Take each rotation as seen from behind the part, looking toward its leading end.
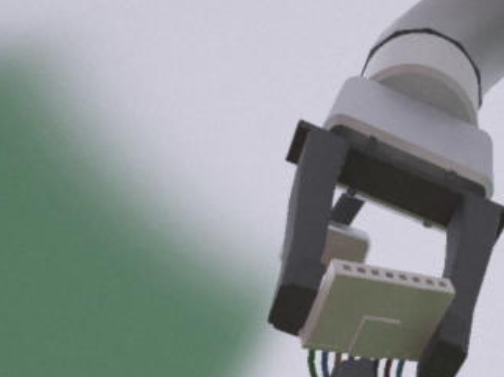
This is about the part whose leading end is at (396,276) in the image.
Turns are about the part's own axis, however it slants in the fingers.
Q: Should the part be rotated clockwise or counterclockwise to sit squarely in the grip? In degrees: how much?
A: Counterclockwise, 21°
